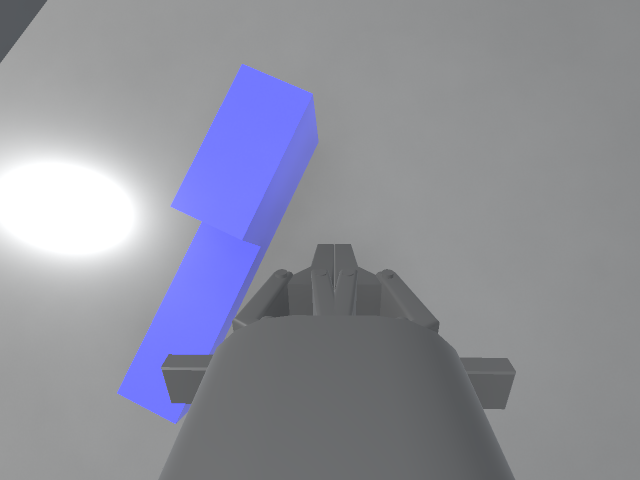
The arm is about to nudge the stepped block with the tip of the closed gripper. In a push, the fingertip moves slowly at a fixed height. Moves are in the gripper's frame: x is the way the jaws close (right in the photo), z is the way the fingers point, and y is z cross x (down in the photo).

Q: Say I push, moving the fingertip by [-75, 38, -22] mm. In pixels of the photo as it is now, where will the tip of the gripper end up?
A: [176, 355]

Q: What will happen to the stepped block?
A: It slides, and turns clockwise by about 15° (seen from above).

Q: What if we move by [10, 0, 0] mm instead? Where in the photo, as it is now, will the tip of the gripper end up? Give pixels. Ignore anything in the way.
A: [354, 262]
